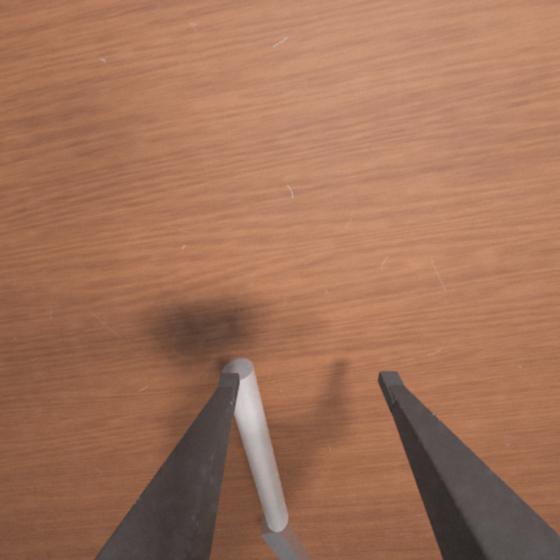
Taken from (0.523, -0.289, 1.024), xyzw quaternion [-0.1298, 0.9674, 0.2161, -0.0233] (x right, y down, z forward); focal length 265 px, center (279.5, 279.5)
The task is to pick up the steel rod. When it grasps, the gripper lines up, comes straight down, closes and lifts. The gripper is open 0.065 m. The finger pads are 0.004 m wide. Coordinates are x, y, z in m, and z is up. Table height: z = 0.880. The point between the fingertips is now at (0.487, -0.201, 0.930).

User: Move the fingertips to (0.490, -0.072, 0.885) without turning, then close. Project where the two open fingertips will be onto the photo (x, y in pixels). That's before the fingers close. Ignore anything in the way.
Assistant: (212, 448) and (291, 447)

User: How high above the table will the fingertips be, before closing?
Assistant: 0.005 m

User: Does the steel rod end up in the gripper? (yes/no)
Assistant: yes

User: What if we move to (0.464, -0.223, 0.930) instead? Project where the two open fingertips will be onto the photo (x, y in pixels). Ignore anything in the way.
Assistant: (299, 352) and (446, 350)

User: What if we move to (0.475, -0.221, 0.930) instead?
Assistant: (274, 351) and (421, 349)

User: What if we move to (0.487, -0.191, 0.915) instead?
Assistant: (240, 369) and (360, 368)

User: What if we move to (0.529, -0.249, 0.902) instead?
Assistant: (181, 242) and (318, 239)
